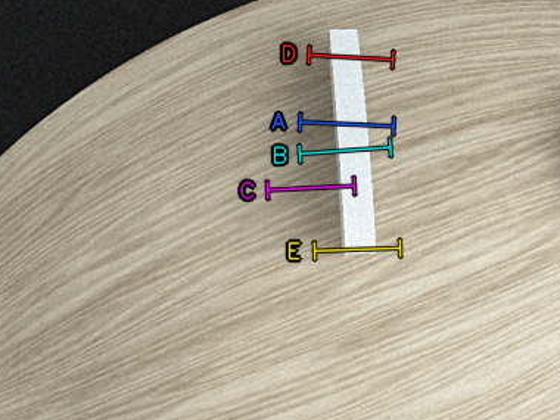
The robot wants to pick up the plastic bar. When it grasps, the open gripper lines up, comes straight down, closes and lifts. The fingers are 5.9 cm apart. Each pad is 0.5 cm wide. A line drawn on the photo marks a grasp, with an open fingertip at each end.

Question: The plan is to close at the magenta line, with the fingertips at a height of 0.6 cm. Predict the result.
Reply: A finger hits the plastic bar on the way in.
